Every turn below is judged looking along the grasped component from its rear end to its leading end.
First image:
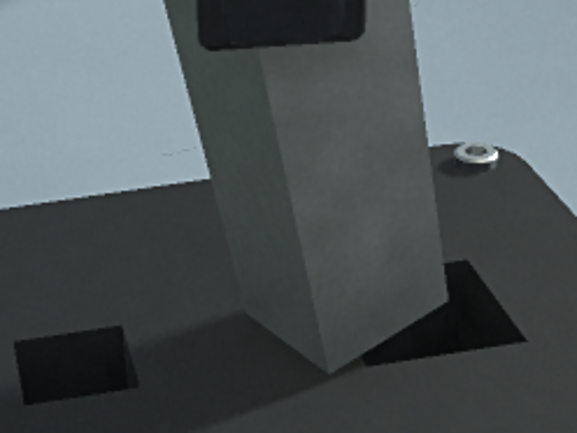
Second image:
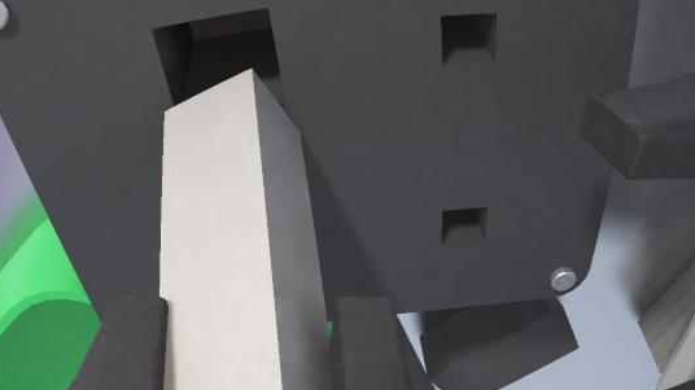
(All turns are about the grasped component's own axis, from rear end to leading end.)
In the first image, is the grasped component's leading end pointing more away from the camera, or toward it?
Away
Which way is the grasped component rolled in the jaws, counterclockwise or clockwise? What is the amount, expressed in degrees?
Counterclockwise, 30°
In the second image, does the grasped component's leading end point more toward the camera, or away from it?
Away
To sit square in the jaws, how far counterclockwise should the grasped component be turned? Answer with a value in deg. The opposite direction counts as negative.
-30
